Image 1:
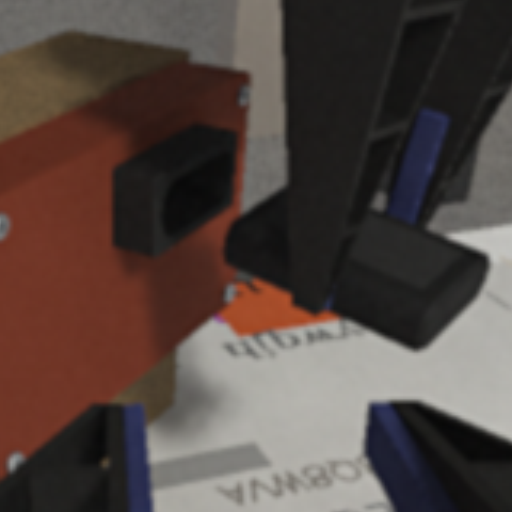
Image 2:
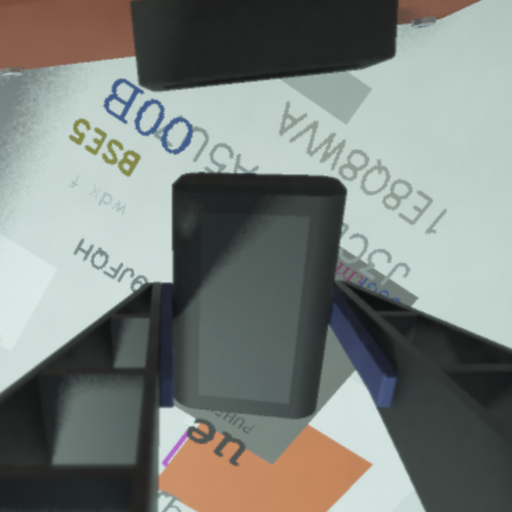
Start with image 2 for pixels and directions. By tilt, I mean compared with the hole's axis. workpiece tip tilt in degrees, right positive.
6
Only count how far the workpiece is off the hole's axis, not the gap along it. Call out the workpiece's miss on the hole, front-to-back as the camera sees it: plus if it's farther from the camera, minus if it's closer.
+2 mm
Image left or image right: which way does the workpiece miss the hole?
Image left
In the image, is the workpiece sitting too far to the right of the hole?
No
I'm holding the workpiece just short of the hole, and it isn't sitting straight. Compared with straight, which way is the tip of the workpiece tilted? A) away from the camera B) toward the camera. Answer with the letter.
B
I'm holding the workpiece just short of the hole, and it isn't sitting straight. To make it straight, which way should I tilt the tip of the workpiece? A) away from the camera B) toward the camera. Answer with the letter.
A
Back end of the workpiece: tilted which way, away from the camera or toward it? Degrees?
Away from the camera, 6°
